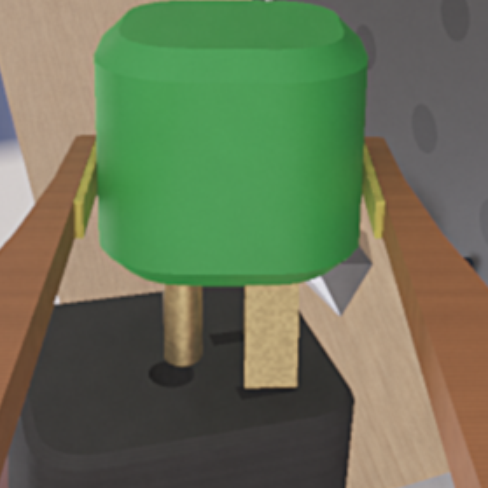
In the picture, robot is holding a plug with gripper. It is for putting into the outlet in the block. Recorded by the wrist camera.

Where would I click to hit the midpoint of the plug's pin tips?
[229, 358]
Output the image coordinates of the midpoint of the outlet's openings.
[214, 367]
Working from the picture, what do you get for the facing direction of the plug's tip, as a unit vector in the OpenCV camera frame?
[-0.02, 0.96, 0.28]
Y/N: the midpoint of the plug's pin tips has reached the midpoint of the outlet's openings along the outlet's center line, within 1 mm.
no
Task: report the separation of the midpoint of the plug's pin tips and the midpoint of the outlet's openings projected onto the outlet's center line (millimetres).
4.2 mm
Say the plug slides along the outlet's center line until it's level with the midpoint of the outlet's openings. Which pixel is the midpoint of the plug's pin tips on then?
[227, 386]
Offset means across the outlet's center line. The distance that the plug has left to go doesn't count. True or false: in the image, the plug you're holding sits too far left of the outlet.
False
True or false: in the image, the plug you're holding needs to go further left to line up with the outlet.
True
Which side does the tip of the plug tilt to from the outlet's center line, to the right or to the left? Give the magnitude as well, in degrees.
right, 2.2 degrees
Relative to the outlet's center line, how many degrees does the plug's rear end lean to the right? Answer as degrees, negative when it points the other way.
-2.2
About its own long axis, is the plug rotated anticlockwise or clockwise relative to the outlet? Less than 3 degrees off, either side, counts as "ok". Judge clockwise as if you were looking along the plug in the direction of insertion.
clockwise
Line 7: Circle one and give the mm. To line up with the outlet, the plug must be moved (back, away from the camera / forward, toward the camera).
Back, away from the camera, 4.2 mm
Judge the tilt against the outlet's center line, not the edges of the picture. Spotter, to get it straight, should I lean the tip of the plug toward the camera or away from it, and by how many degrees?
Away from the camera, 2.5°
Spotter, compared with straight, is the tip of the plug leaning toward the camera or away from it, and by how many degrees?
Toward the camera, 2.5°
